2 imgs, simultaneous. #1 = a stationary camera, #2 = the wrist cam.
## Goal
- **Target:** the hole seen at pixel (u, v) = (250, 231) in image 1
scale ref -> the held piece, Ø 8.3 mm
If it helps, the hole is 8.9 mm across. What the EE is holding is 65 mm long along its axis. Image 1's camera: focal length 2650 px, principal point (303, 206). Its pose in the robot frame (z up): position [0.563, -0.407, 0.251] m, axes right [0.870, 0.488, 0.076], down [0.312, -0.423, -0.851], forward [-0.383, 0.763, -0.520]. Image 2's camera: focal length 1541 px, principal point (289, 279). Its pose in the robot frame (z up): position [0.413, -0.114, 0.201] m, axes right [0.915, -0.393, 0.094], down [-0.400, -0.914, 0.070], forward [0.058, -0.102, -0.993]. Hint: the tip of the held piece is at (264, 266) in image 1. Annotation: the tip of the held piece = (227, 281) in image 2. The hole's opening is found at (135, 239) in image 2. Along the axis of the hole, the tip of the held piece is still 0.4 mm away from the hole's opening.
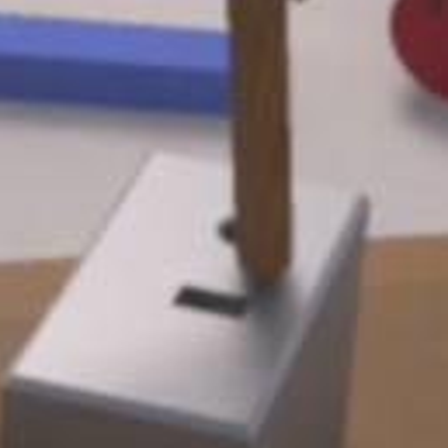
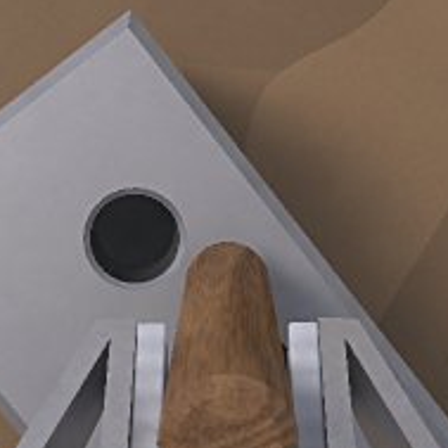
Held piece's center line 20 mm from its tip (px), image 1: (261, 145)
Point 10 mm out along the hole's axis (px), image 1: (255, 172)
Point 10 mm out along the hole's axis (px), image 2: (134, 243)
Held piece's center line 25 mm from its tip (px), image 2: (227, 326)
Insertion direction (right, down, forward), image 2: [-0.09, -0.07, 0.99]
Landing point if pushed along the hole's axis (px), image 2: (227, 281)
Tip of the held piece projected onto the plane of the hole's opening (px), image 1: (264, 268)

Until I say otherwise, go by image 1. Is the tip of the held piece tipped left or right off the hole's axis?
Right

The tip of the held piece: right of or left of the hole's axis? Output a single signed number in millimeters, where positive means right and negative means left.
2.4

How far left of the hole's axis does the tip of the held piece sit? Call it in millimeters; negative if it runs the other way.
-2.4

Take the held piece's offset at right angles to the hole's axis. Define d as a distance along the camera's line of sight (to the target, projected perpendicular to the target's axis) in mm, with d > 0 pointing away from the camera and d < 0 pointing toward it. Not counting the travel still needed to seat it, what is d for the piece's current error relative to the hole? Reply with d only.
-9.8

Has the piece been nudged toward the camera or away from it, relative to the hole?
Toward it
